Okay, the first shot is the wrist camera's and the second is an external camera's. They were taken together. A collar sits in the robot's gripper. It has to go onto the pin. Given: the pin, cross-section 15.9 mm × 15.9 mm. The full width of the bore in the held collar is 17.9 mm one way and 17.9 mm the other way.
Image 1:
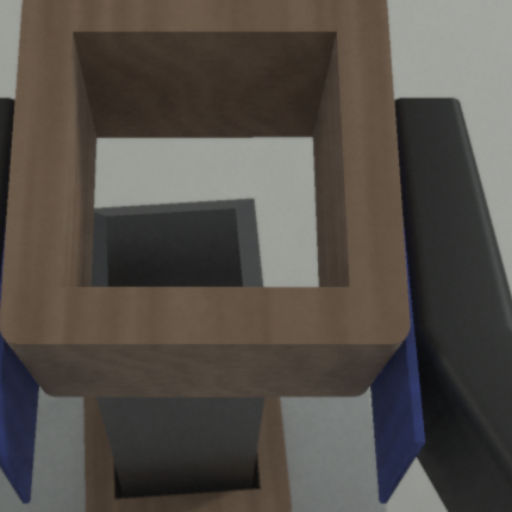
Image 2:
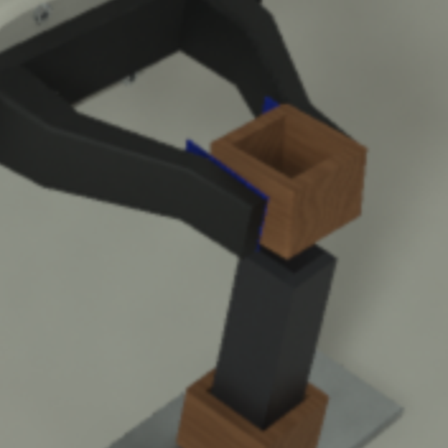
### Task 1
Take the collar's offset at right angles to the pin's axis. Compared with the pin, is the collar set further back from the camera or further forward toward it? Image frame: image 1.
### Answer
Further forward
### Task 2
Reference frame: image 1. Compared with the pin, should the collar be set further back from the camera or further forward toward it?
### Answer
Further back
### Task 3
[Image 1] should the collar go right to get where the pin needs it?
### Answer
no
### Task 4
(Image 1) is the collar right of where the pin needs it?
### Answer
yes
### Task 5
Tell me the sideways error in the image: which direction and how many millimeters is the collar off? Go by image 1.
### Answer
Right, 2.6 mm
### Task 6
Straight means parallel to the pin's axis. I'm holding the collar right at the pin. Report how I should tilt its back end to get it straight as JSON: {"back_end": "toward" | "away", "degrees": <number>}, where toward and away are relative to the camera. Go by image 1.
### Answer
{"back_end": "away", "degrees": 7.6}
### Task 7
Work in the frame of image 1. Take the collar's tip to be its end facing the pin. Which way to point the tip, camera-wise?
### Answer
Toward the camera.
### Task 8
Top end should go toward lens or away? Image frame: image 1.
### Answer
away
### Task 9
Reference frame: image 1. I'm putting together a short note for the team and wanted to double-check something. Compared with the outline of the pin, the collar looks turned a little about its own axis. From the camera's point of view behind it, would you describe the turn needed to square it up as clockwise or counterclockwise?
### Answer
Counterclockwise
